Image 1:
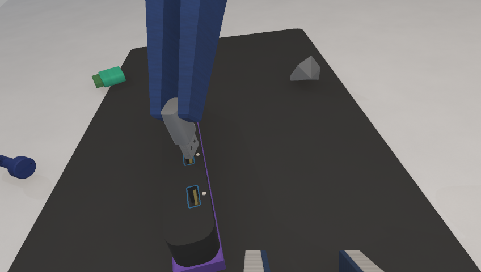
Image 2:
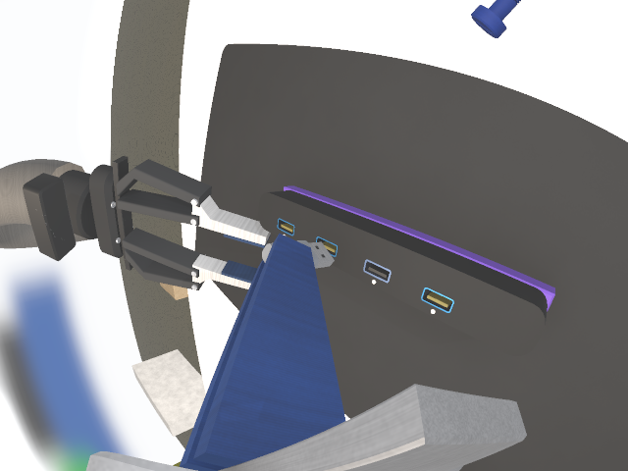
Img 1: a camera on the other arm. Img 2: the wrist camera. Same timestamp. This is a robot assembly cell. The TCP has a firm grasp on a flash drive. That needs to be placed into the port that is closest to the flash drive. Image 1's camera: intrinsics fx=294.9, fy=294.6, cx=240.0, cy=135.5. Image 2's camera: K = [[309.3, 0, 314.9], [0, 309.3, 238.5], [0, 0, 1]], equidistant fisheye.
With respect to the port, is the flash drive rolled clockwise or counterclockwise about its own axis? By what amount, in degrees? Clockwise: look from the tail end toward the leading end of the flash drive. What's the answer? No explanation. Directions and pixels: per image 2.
clockwise, 26°
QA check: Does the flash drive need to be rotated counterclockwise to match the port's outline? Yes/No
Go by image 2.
Yes
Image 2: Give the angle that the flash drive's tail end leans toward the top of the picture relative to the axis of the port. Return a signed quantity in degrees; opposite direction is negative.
7
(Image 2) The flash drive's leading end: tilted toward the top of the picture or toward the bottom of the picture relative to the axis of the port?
down
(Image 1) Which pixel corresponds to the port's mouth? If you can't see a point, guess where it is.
[188, 156]
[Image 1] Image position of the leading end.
[192, 151]
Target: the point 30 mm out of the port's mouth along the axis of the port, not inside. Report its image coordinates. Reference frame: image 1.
[176, 113]
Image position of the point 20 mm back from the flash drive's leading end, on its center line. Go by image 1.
[180, 125]
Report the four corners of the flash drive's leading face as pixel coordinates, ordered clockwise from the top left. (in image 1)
[192, 143], [199, 143], [192, 159], [185, 159]
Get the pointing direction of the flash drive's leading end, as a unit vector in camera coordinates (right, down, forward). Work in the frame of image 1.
[0.20, 0.72, 0.67]
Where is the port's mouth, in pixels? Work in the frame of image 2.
[326, 246]
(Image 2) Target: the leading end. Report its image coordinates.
[325, 253]
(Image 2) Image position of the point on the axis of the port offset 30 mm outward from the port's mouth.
[279, 260]
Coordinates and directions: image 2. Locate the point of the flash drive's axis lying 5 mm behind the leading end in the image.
[318, 254]
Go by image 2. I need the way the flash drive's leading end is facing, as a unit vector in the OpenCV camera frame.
[0.70, -0.04, 0.72]
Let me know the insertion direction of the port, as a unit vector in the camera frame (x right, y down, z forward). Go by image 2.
[0.68, -0.17, 0.71]
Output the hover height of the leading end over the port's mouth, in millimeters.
1.8 mm
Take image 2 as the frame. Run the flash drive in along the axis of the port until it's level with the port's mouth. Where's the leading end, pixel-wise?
[328, 253]
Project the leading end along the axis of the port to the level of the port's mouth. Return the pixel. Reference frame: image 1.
[193, 153]
